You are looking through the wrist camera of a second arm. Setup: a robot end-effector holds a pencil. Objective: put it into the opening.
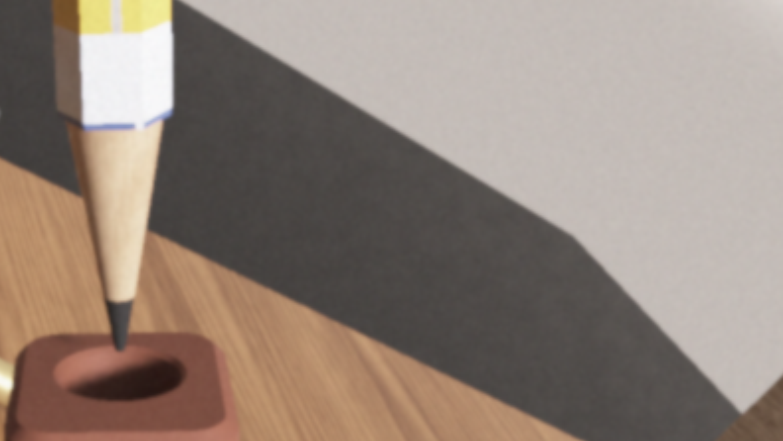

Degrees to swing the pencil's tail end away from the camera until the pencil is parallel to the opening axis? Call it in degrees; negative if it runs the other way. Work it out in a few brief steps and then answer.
If it were straight, the pencil would be seen about 66° from end-on
It's seen about 63° from end-on
Its tail end leans 66 - 63 = 3° towards the camera, so its leading end points away from the camera
=> 3
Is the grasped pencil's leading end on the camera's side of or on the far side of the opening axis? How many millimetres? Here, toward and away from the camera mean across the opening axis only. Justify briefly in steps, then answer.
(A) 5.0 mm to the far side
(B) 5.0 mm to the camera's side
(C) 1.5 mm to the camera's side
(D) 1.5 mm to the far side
Leading end at [120, 349], opening at [120, 372]
Gap along the axis ≈ 1.9 mm
Pushed straight in, it lands at [120, 366]
Its miss has a component of 6.0 px away from the camera
Scale that way ≈ 4.04 px/mm
Offset = 6.0 / 4.04 = 1.5 mm
=> D
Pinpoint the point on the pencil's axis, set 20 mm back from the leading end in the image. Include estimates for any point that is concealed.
[115, 164]
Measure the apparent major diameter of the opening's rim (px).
123
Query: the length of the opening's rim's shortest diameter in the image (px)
51
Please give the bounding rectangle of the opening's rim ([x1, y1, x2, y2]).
[59, 347, 181, 399]
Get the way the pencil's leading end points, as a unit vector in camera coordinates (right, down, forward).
[0.02, 0.91, 0.41]
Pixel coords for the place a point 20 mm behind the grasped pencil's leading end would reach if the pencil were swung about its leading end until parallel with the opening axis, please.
[117, 161]
